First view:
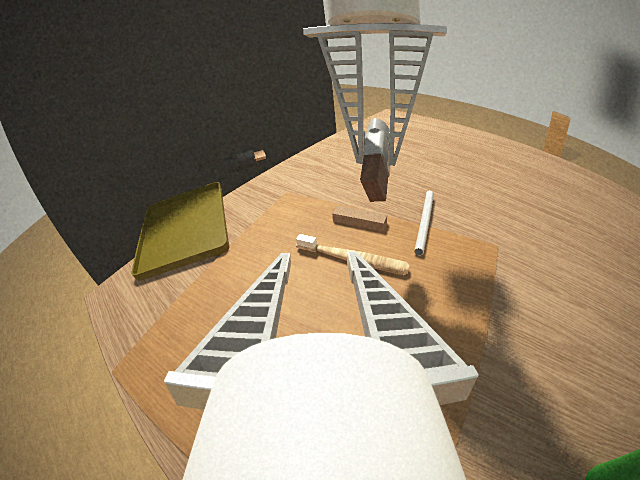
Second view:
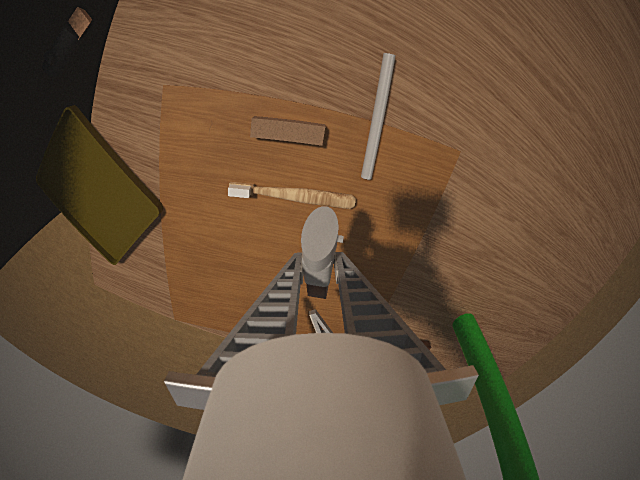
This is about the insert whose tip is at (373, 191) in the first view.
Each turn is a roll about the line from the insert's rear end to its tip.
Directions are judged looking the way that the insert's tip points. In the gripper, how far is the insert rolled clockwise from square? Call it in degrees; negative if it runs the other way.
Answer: 11
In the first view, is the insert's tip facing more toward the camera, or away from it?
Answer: toward
